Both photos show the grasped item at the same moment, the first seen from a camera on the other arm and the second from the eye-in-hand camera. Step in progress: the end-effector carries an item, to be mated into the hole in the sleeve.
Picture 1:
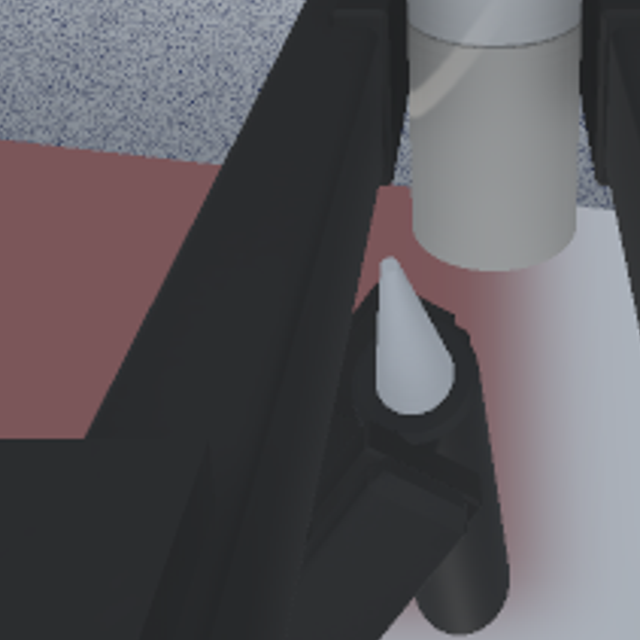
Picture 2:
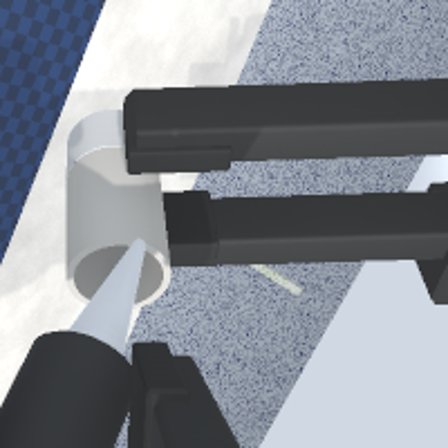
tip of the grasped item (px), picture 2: (140,243)
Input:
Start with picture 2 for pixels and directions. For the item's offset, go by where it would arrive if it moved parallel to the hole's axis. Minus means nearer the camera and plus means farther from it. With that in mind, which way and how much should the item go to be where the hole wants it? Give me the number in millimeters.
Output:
+12 mm
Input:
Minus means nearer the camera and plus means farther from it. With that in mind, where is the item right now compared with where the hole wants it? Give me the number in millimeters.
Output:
-12 mm
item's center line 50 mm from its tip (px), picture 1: (433,457)
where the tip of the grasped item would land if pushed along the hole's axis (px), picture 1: (388,238)
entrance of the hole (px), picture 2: (118,277)
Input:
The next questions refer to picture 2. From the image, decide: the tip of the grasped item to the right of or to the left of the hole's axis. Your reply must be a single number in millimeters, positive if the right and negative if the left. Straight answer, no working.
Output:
4
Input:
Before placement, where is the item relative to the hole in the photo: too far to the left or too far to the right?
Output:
It's too far to the right.
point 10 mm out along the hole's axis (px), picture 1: (494,292)
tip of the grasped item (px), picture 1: (389,265)
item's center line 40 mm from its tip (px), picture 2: (51,441)
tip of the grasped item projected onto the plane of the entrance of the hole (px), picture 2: (139,228)
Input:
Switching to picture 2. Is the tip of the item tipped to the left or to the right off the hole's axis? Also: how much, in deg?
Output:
right, 22.2°
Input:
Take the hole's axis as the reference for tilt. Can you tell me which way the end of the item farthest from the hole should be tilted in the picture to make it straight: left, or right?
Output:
Right
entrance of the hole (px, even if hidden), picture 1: (494,221)
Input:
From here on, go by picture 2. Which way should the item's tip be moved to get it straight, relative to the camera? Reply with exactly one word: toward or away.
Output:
away
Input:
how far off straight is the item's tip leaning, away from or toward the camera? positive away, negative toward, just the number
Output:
-2.8°
